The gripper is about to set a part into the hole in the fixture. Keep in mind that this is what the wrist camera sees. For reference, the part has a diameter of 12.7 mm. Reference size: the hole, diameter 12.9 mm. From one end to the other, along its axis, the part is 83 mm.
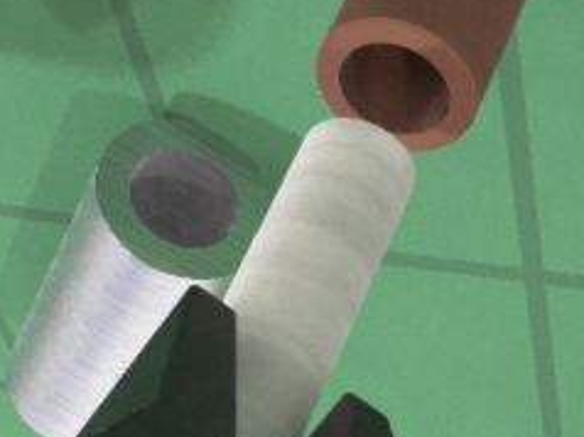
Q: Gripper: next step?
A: It's lined up and straight, so push it straight in.
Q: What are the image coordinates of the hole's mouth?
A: [394, 89]
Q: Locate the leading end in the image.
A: [363, 154]
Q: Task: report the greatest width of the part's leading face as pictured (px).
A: 93 px
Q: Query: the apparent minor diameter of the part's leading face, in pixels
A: 63 px
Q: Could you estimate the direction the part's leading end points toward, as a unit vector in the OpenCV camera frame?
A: [0.37, -0.80, 0.47]
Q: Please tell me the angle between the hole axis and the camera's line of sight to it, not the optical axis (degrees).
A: 46°
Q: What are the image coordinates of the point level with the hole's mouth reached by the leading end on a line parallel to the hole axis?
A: [394, 89]
